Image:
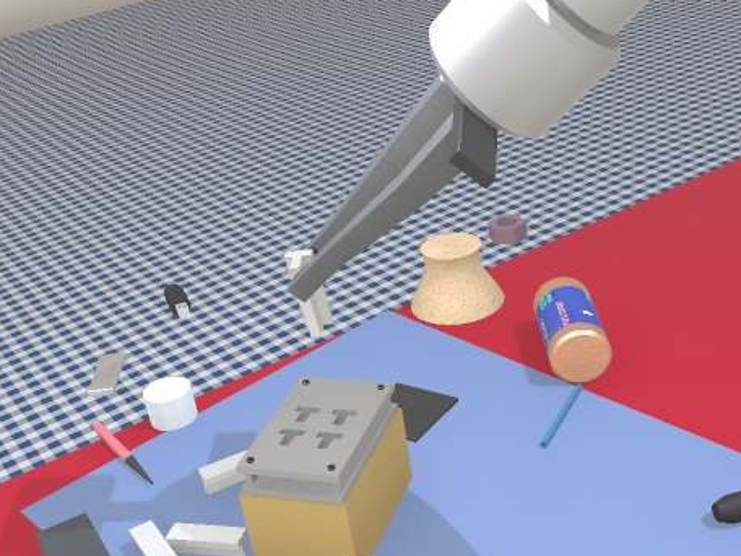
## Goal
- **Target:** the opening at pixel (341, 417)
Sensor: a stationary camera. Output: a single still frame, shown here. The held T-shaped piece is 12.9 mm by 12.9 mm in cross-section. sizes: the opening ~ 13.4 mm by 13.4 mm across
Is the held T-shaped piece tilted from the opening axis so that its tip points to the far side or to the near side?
far side

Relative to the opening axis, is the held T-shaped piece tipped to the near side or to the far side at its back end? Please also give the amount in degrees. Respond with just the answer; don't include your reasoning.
8.7° to the near side

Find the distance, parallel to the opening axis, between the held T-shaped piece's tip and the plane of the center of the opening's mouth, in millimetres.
56.4 mm

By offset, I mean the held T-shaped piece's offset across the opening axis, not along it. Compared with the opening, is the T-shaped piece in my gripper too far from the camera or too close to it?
It's too close to the camera.

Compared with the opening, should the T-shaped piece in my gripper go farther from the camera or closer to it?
It should go farther from the camera.

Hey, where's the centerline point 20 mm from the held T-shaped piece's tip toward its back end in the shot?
(308, 295)

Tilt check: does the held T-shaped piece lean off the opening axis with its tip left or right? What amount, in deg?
4.9° right

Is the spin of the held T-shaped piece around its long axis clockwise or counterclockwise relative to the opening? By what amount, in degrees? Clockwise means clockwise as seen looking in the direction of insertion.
Hard to tell from this view: somewhere between 8.0° counterclockwise and 36.0° counterclockwise. I'd look again from closer, or from another side.

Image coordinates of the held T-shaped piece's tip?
(318, 328)

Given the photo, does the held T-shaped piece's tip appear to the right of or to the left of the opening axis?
left

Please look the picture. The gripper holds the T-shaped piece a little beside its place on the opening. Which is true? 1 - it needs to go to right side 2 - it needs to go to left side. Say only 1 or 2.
1

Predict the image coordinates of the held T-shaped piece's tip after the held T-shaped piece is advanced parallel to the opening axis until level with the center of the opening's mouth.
(337, 426)

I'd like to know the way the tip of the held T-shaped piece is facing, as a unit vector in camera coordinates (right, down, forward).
[0.19, 0.75, 0.63]

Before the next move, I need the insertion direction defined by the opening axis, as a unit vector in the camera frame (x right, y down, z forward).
[0.13, 0.85, 0.50]
